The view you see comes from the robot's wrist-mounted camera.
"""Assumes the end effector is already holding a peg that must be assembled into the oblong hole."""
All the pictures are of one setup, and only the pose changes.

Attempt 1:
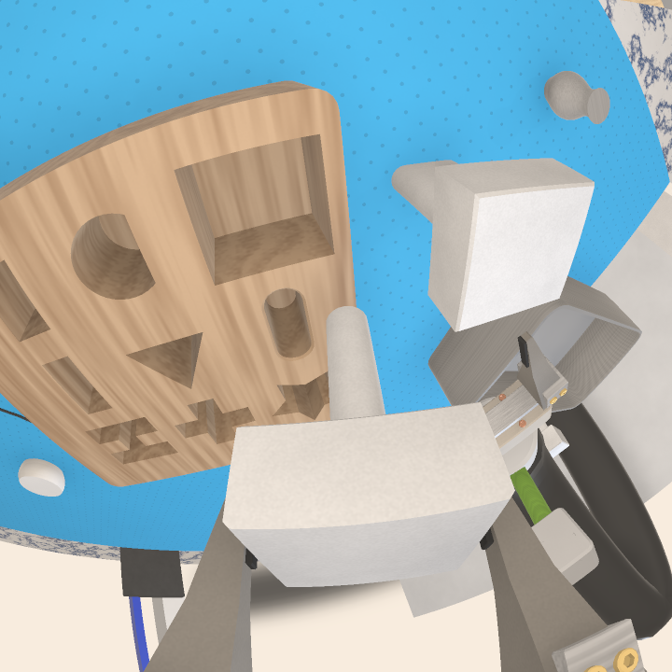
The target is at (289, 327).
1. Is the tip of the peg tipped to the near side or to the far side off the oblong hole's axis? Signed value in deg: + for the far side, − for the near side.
+9
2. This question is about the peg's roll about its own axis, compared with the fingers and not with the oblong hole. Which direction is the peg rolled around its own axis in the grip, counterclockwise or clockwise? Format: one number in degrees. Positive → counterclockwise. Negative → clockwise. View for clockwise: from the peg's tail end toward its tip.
+4
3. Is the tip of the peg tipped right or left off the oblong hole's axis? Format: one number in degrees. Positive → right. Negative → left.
+11
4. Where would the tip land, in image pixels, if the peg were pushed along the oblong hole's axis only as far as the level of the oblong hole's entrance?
(335, 314)
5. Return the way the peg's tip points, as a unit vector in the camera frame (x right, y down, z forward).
[-0.05, -0.61, 0.79]

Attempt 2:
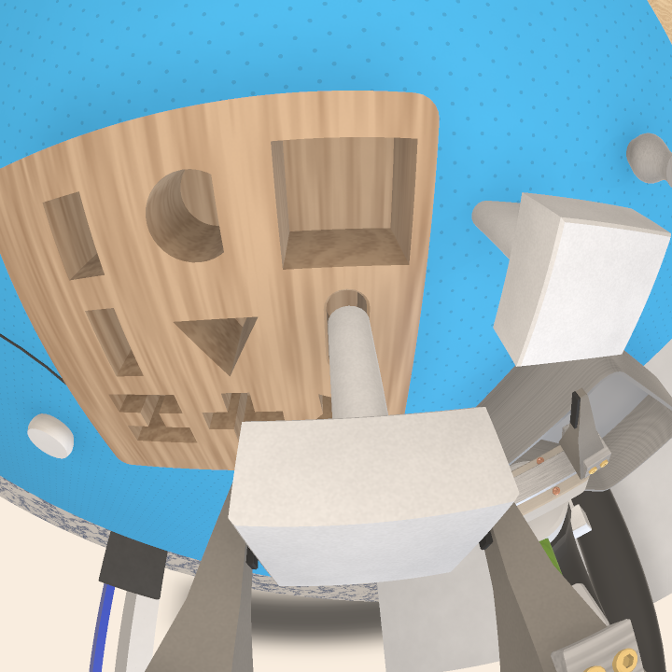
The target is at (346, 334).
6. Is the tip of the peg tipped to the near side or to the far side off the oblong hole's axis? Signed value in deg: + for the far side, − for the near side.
0
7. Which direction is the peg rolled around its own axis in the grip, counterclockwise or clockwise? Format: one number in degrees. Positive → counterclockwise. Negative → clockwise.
0
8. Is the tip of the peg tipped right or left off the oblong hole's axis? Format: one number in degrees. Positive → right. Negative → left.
0
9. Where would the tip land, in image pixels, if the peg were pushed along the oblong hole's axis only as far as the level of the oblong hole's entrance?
(346, 334)
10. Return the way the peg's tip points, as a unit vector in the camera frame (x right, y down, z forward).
[-0.05, -0.61, 0.79]

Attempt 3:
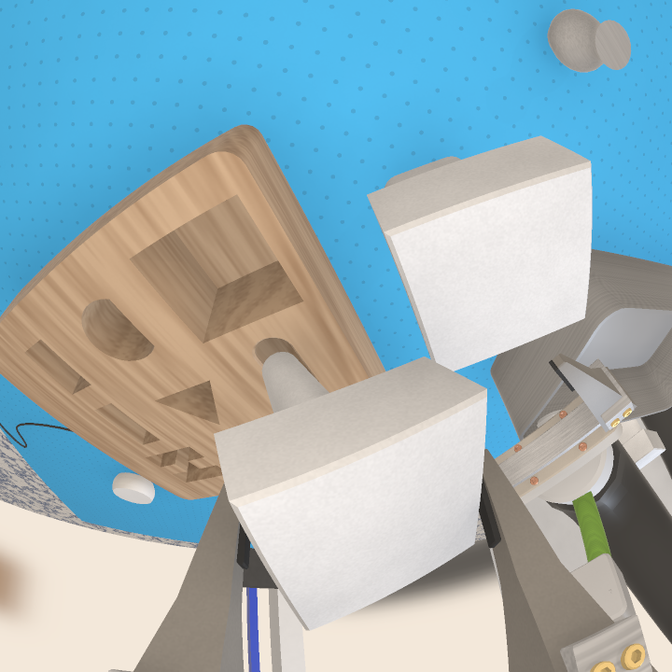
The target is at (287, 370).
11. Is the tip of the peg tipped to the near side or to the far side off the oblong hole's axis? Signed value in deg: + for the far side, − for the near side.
+28
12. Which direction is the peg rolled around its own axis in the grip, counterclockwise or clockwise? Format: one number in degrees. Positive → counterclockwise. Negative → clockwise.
+9
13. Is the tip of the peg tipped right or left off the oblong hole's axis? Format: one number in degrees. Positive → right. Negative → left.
-16
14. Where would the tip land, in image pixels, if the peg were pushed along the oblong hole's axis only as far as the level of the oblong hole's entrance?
(287, 371)
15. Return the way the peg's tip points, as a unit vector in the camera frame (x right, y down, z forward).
[-0.39, -0.26, 0.88]
